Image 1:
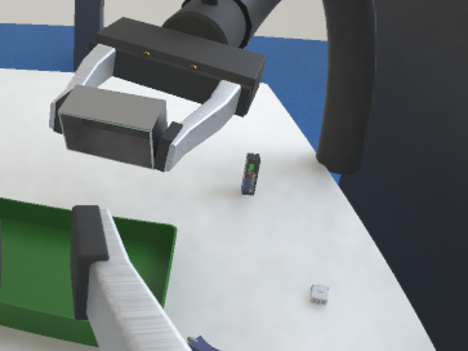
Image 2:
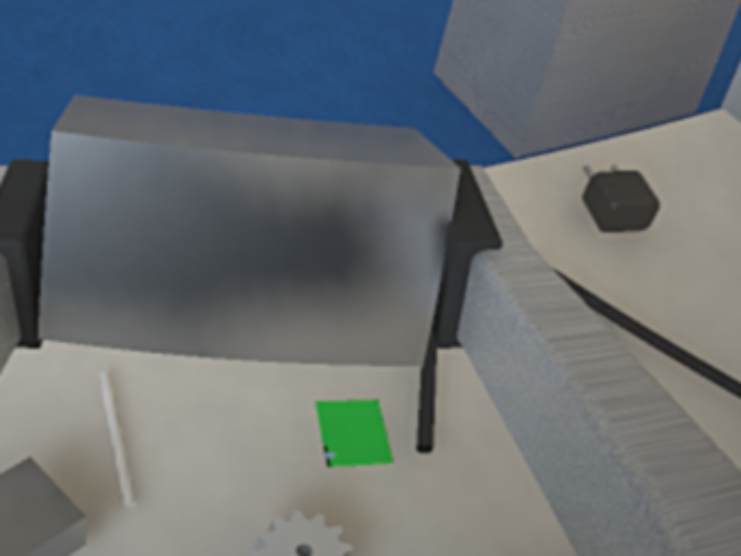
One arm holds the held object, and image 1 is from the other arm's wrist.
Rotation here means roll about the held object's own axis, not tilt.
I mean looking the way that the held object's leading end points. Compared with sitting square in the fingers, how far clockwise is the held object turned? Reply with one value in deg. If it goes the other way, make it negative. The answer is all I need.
7
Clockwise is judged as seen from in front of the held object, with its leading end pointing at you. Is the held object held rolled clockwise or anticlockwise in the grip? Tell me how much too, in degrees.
7 degrees anticlockwise
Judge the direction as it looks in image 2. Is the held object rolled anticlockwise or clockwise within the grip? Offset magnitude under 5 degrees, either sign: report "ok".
Clockwise
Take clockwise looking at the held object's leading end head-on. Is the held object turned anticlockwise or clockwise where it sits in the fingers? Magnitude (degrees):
7 degrees anticlockwise
